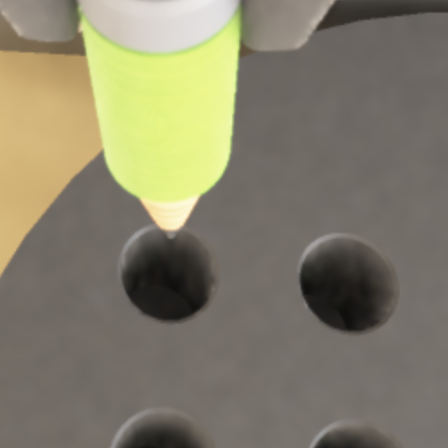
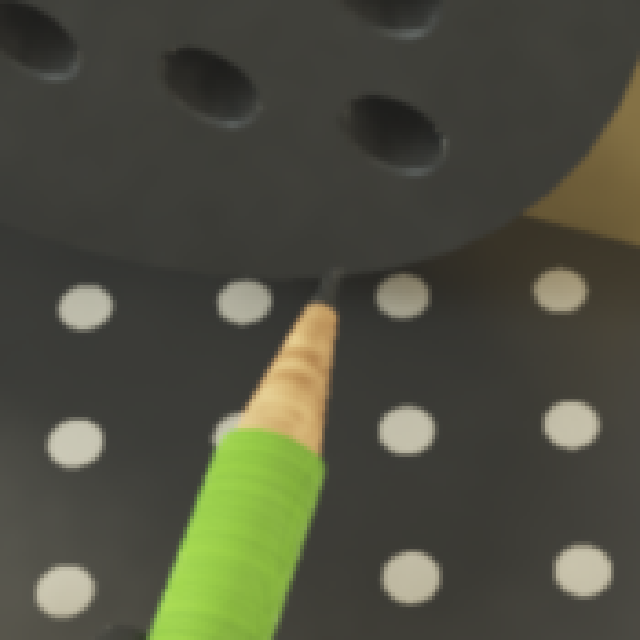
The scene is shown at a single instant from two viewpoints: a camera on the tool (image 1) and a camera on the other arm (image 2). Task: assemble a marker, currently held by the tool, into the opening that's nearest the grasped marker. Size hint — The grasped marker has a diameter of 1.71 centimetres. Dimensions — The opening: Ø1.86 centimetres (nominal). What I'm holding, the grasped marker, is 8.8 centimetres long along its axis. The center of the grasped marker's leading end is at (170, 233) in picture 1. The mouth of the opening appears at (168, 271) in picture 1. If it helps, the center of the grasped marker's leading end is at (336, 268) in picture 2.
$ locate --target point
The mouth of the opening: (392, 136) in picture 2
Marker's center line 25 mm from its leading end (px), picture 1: (168, 178)
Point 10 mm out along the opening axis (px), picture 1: (172, 256)
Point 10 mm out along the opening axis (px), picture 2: (372, 178)
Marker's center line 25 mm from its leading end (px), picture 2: (295, 390)
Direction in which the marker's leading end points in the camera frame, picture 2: [0.23, -0.84, 0.49]
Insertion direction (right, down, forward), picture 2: [0.32, -0.82, 0.47]
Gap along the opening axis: 32.5 mm
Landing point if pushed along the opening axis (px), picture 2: (401, 126)
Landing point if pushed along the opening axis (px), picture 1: (158, 287)
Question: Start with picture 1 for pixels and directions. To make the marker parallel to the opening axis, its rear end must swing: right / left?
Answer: Right
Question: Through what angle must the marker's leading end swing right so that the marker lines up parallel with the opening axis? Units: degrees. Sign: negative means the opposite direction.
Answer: -5.0
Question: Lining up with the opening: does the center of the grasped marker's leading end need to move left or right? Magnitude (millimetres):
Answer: 1.2 mm right
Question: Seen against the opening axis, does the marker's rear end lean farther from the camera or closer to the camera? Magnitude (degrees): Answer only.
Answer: 1.5° closer
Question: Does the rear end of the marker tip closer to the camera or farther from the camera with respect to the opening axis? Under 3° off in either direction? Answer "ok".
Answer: ok
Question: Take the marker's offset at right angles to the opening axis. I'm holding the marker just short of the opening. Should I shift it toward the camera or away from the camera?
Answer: I should shift it away from the camera.
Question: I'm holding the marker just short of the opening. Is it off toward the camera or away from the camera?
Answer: It's off toward the camera.
